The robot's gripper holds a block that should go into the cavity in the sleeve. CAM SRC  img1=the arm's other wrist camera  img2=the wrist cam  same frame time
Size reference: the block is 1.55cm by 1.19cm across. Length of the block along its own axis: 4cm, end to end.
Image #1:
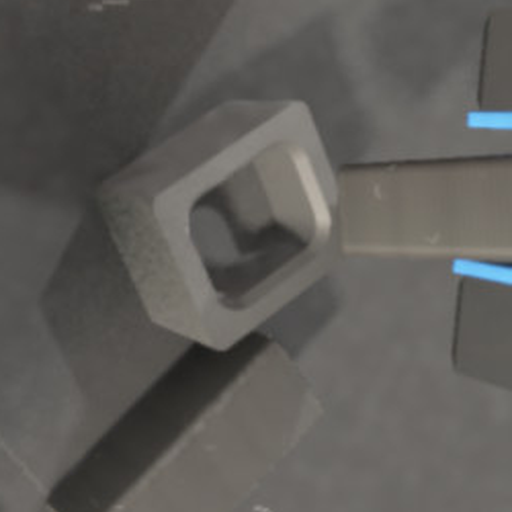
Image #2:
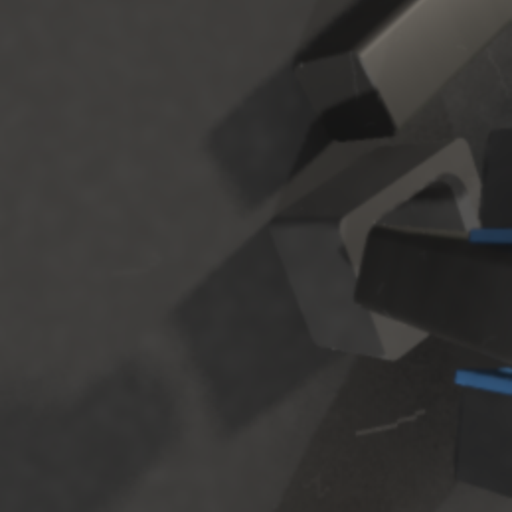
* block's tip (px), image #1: (369, 210)
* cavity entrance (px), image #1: (261, 225)
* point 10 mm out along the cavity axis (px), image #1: (325, 238)
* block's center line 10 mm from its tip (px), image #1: (458, 208)
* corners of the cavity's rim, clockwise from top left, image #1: (185, 212), (292, 138), (330, 237), (229, 312)
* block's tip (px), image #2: (410, 269)
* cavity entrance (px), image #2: (427, 248)
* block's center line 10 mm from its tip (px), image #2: (471, 286)
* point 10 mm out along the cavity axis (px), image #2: (499, 251)
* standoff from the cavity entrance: 6 mm
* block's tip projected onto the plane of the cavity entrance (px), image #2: (369, 266)
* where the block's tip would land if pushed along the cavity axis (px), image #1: (327, 203)
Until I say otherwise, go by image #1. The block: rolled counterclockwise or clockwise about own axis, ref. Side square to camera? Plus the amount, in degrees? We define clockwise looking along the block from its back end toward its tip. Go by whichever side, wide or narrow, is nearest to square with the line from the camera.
0°
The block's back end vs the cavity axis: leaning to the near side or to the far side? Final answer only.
far side
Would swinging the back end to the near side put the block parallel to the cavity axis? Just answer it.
yes
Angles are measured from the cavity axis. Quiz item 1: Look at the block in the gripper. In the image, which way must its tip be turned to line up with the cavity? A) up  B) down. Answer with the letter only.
A
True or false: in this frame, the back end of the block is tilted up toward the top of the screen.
True
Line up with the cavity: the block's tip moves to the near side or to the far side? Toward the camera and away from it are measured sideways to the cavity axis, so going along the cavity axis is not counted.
near side
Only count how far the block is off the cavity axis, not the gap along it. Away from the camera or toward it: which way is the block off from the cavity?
away
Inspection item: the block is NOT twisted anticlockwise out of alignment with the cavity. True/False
True
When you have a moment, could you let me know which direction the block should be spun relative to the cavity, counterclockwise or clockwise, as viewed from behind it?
Counterclockwise
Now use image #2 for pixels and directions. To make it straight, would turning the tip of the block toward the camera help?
Yes
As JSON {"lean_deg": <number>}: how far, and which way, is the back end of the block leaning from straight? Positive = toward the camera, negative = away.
{"lean_deg": 13}
